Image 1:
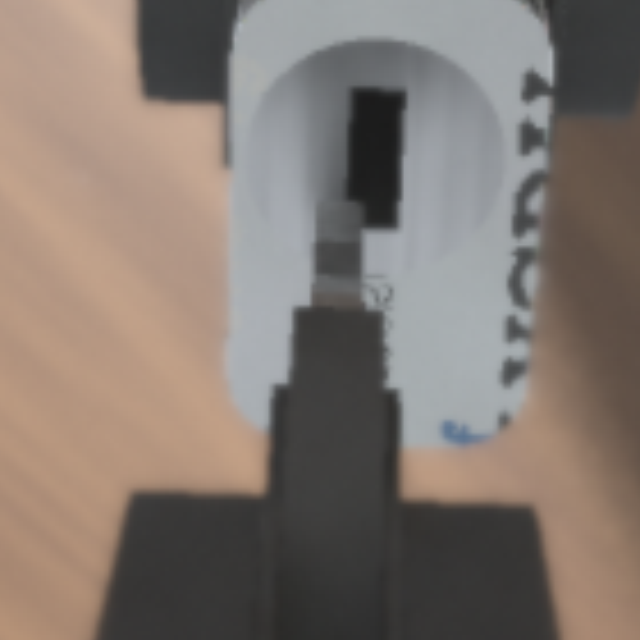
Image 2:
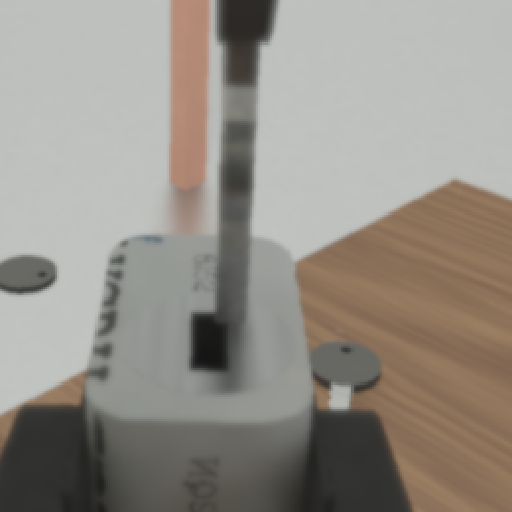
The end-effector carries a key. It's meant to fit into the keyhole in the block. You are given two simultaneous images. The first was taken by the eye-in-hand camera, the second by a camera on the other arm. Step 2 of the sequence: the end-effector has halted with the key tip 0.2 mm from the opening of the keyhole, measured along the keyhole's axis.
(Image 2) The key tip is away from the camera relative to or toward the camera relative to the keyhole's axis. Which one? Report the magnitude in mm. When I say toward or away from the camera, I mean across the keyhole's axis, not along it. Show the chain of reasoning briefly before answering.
Image 2: leading end at (230, 314), keyhole at (208, 341)
Image 1: leading end at (338, 221), keyhole at (375, 159)
Let g be the gap along the axis, d the offset away from image 2's camera, and s the offset to the right in image 2
s ≈ 1.7 mm
In image 2 it looks 2.2 mm out along the axis: 0.83 g + 0.56 d - 0.01 s = 2.2
In image 1 it looks 3.3 mm out along the axis: 0.42 g + 0.9 d - 0.07 s = 3.3
Solving: g = 0.2 mm, d = 3.7 mm
Answer: 3.7 mm away
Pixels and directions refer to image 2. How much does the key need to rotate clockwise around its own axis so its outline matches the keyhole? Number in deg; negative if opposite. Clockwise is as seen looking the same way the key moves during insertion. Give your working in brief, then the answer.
Across its leading end, its midline runs from (215, 314) to (245, 314)
Matched to the keyhole, that would run from (215, 314) to (245, 314)
So it's rolled about 0°
Answer: 0
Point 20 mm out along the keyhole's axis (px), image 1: (375, 351)
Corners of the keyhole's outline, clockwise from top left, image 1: (349, 86), (406, 88), (399, 230), (344, 228)
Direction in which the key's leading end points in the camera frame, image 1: [0.02, -0.41, 0.91]
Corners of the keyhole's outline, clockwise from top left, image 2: (190, 312), (226, 312), (228, 372), (189, 372)
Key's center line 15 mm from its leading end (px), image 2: (236, 145)
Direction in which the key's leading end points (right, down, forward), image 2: [-0.02, 0.89, 0.45]
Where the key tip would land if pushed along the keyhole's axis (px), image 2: (230, 316)
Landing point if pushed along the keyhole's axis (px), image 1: (338, 219)
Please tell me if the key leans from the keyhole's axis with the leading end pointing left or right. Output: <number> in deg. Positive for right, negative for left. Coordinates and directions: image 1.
0
